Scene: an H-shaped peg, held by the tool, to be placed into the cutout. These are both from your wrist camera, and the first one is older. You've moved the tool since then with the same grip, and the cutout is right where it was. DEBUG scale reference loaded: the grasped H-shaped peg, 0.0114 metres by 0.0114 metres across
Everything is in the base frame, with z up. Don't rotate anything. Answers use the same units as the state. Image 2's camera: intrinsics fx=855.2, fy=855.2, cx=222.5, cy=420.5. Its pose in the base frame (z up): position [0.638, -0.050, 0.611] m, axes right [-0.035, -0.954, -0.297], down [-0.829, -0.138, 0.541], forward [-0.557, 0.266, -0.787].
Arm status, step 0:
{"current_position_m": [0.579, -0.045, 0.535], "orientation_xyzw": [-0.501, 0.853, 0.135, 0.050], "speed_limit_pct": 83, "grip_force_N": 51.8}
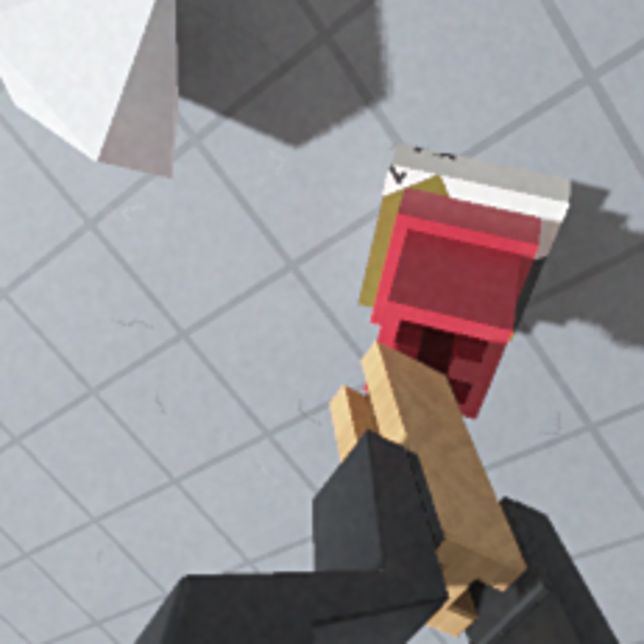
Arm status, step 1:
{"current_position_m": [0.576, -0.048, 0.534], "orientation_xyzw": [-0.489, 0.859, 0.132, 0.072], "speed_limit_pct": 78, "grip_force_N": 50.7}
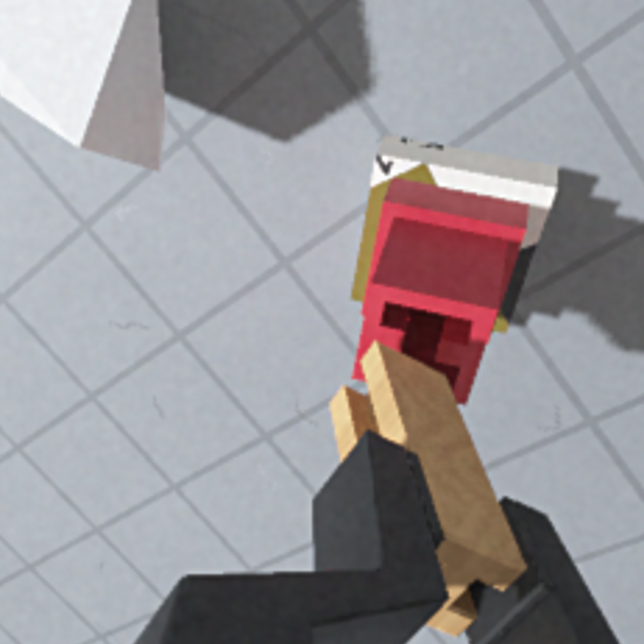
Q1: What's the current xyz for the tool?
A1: [0.576, -0.048, 0.534]

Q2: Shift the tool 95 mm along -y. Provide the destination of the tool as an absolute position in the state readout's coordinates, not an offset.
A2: [0.576, -0.143, 0.534]
